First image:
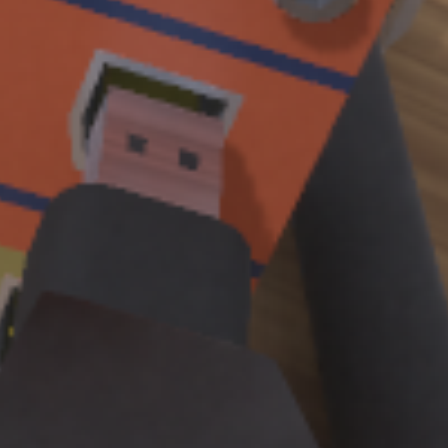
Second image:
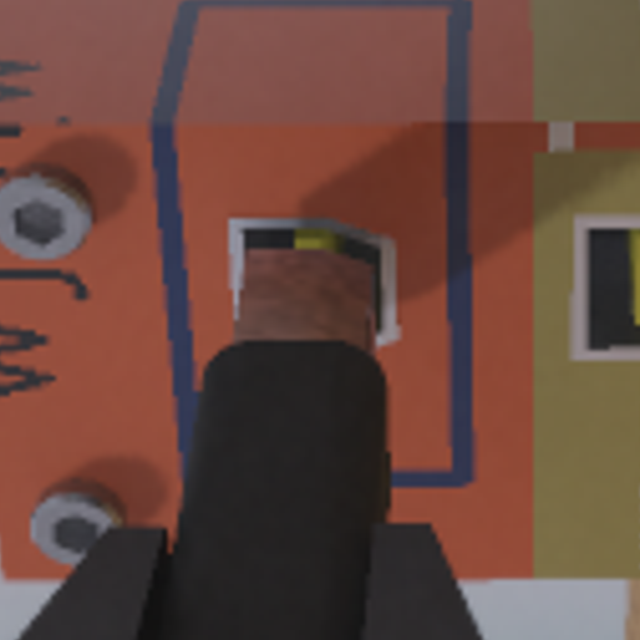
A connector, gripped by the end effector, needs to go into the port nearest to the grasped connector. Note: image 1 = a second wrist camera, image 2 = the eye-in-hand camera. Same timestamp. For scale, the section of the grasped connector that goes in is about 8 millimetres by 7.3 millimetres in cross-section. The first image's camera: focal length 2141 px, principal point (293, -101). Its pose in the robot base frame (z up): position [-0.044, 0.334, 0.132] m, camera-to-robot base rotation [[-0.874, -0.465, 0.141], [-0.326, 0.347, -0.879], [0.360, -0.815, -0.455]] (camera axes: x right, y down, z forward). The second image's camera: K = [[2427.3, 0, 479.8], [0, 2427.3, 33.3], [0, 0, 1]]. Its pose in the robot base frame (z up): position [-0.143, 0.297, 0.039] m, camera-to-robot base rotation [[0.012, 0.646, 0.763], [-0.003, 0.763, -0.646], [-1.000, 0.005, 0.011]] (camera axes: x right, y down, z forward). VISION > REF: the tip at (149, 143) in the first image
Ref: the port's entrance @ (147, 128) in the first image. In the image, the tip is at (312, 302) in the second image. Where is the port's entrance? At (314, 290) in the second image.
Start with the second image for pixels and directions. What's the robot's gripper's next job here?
It's lined up and straight, so push it straight in.
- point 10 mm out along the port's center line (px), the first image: (137, 220)
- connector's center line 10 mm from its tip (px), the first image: (139, 237)
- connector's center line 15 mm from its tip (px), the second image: (294, 466)
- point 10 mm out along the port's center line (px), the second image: (302, 394)
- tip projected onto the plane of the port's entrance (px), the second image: (314, 286)
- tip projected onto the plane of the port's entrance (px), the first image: (150, 129)
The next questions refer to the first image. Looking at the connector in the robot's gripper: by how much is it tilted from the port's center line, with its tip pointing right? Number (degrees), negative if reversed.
0
